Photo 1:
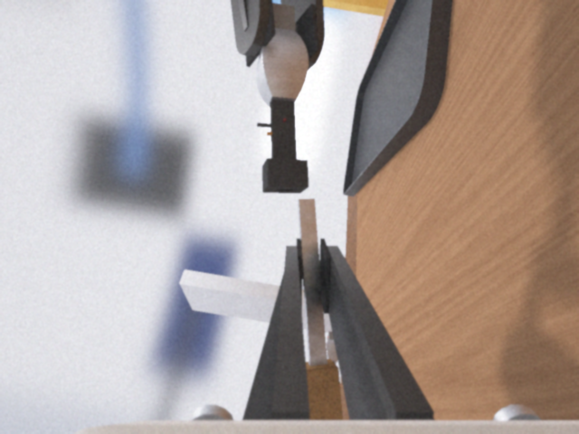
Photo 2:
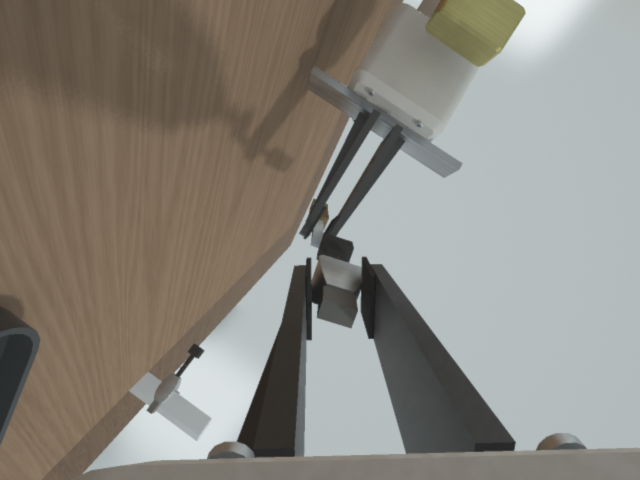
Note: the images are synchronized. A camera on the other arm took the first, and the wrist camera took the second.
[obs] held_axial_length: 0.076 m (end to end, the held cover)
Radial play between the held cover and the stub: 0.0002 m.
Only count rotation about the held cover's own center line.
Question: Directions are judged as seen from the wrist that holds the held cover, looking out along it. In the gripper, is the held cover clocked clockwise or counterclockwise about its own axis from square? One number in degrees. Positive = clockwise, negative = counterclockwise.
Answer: 18
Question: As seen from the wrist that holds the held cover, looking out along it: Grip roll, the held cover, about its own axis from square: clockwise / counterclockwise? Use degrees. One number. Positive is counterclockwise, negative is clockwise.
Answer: -18
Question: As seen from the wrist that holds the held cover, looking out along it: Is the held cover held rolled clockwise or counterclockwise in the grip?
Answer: Clockwise
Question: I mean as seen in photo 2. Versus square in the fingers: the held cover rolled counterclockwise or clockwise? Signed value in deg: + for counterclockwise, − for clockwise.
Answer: -18
